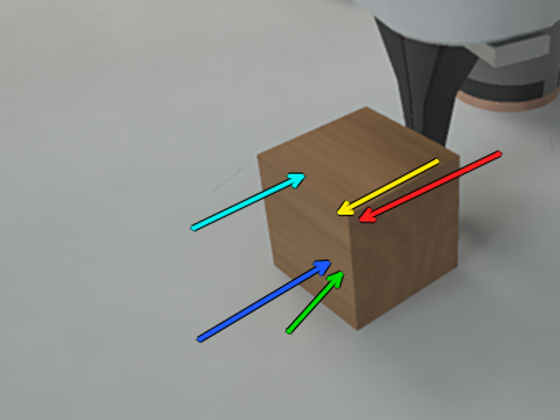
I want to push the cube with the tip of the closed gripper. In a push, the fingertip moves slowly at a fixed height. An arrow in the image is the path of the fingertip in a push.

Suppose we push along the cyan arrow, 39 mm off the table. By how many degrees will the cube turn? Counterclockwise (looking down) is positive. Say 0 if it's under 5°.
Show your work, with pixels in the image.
The push goes from [193, 228] to [301, 176].
In the image, it goes mostly right.
The center of mass is at [362, 213]. Projected to the push's height, it's at [359, 171].
The push's line passes above the center of mass.
Pushing right, above the center of mass, turns it clockwise.
Answer: -14
